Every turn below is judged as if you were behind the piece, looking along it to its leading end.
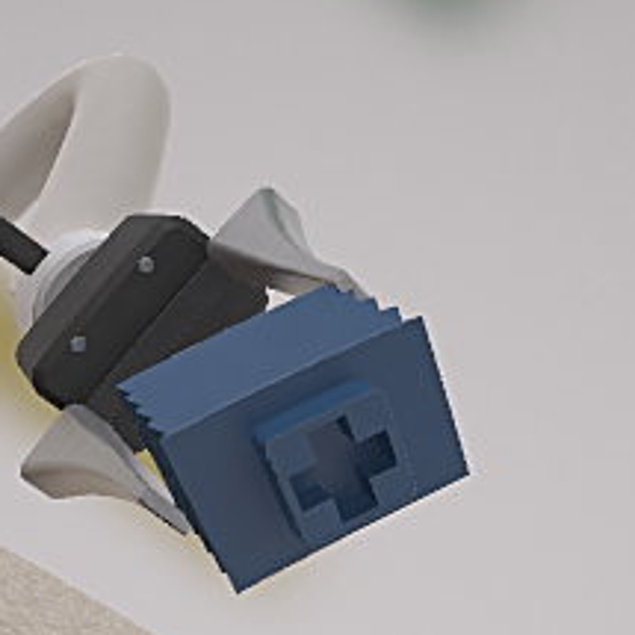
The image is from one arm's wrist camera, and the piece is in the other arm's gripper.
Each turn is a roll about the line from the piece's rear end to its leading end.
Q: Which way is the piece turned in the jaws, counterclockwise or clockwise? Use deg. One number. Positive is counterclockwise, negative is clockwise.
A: +23.4

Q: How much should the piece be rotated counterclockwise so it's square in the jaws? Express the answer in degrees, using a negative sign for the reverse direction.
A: -23.4
